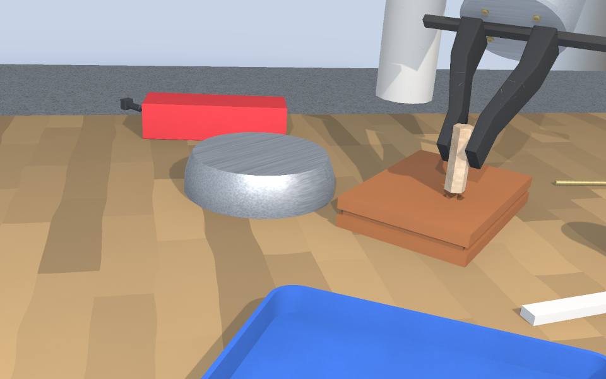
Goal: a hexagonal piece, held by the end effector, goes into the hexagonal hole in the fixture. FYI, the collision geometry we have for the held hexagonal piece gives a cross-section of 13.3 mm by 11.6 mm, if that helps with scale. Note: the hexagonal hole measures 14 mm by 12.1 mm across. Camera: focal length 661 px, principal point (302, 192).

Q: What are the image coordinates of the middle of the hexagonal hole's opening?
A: (453, 195)

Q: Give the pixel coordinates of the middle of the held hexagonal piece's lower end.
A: (454, 189)

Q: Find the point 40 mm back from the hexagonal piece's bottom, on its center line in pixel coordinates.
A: (463, 129)

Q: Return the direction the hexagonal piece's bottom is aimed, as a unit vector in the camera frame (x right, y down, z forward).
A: [-0.06, 0.93, 0.37]

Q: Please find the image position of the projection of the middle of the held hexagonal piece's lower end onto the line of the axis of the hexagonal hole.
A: (454, 189)

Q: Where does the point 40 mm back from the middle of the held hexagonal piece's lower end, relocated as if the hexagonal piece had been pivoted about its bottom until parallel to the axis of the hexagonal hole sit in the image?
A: (463, 129)

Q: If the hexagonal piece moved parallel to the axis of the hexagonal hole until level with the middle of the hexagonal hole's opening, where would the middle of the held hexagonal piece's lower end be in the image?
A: (453, 195)
